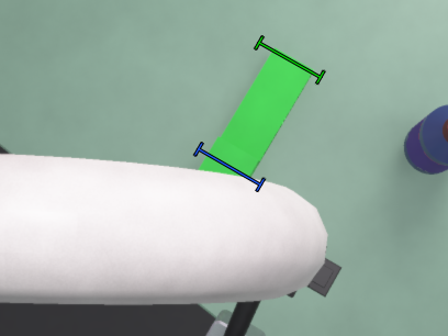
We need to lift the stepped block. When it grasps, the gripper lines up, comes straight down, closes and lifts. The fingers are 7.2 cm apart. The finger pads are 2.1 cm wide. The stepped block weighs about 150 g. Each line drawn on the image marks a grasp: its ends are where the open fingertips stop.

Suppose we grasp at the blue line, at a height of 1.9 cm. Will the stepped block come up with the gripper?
Yes
